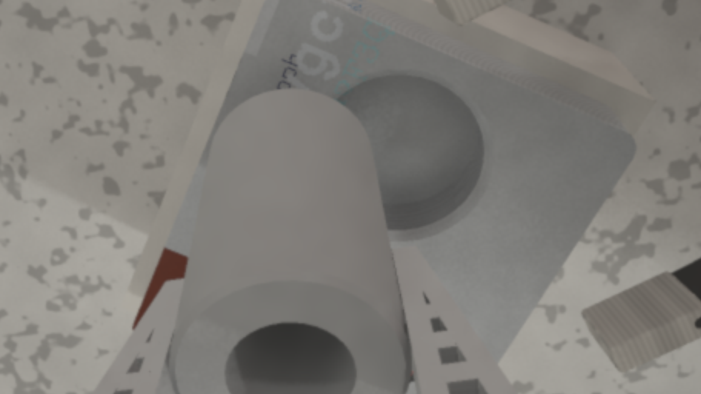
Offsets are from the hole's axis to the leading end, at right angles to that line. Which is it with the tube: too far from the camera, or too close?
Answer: Too close to the camera, 3.0 mm.
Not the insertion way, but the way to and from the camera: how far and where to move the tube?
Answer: 3.0 mm farther from the camera
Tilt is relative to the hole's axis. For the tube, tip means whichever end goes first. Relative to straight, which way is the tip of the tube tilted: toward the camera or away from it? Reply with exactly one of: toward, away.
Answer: toward
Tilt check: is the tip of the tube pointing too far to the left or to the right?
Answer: left
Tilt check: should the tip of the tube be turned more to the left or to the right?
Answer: right
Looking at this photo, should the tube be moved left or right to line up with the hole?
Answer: It should be moved right.
